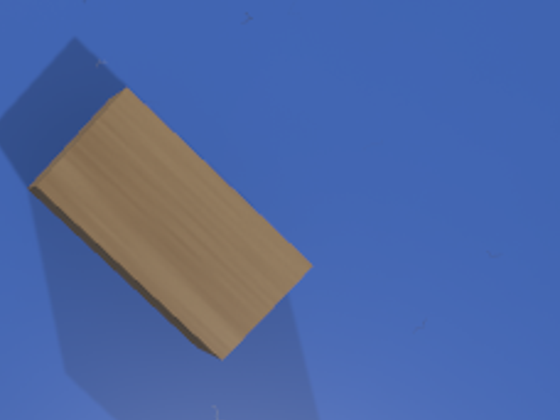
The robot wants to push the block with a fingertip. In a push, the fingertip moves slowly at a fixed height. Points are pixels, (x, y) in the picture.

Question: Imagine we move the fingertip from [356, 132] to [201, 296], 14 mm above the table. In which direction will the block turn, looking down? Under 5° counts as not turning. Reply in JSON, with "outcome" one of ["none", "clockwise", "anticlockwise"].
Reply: {"outcome": "clockwise"}
